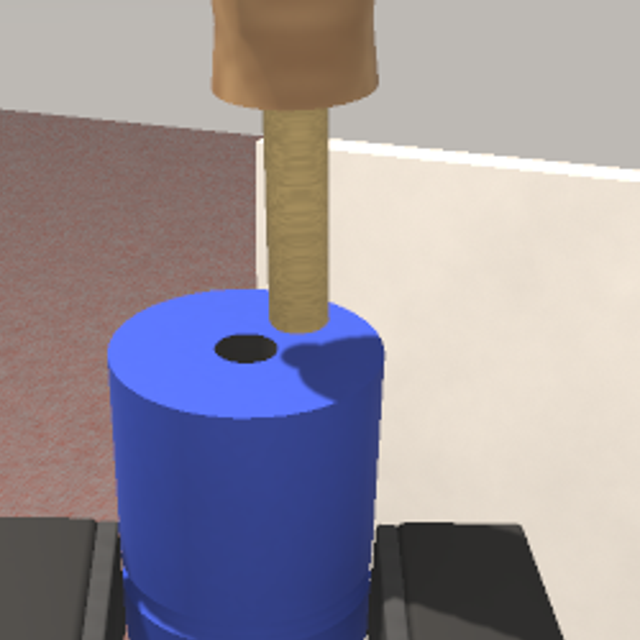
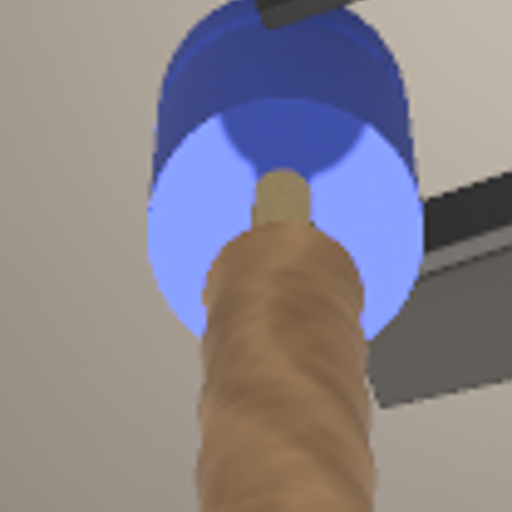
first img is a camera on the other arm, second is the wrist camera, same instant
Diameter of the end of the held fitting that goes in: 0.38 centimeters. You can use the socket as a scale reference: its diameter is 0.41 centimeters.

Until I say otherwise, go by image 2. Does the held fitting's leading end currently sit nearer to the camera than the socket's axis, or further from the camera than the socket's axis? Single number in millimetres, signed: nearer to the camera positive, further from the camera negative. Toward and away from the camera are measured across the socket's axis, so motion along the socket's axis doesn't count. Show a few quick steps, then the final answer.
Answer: Image 2: tip at [282, 197], socket at [285, 236]
Image 1: tip at [299, 321], socket at [246, 348]
Let g be the gap along the axis, d the offset away from image 2's camera, and s the offset to the right in image 2
s ≈ -0.2 mm
In image 2 it looks -2.4 mm out along the axis: 0.36 g + 0.93 d = -2.4
In image 1 it looks 1.7 mm out along the axis: 0.89 g + 0.13 d - 0.44 s = 1.7
Solving: g = 2.3 mm, d = -3.5 mm
Final answer: 3.5

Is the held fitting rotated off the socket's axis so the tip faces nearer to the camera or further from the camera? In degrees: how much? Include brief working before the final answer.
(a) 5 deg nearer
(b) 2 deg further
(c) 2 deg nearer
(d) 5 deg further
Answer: Tip at [282, 197]
30 mm back along its center line: [285, 423]
If it were straight, that would be at [286, 402]
The difference has a component of 21.0 px further from the camera
At about 17.29 px/mm, that's 21.0 / 17.29 = 1.2 mm
Its tail end leans asin(1.2 / 30) = 2° that way, so its tip points nearer to the camera
Final answer: c
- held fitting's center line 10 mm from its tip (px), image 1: [296, 164]
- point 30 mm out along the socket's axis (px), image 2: [289, 442]
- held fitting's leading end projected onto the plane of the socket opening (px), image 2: [282, 184]
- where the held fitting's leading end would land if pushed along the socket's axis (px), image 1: [298, 354]
